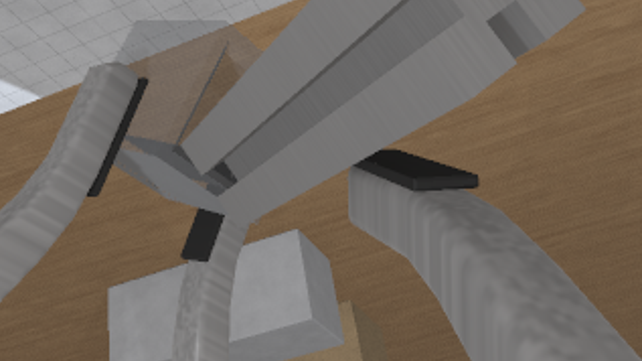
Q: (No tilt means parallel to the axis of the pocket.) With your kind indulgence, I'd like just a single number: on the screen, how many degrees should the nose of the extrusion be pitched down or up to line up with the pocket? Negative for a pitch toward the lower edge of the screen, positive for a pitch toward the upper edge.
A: +17°
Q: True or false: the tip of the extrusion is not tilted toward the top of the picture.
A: True
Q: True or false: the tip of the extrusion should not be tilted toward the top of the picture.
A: False
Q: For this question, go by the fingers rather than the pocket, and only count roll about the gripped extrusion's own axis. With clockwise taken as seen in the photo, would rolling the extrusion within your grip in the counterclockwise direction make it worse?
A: Yes
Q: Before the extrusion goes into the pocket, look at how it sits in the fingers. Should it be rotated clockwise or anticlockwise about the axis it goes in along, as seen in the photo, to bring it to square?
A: It should be rotated clockwise.
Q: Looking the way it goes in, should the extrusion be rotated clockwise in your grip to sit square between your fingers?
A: Yes
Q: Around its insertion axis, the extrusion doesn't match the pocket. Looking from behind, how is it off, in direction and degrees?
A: Clockwise by 31°
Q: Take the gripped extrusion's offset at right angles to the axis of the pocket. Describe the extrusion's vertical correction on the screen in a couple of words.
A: Move it up
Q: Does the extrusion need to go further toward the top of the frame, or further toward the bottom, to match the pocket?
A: Further toward the top
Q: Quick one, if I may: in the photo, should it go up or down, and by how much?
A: Up, 5.2 mm
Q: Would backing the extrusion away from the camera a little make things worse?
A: No
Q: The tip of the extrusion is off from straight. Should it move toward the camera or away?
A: toward
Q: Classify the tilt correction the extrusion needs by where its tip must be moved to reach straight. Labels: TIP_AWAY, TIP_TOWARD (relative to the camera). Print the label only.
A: TIP_TOWARD
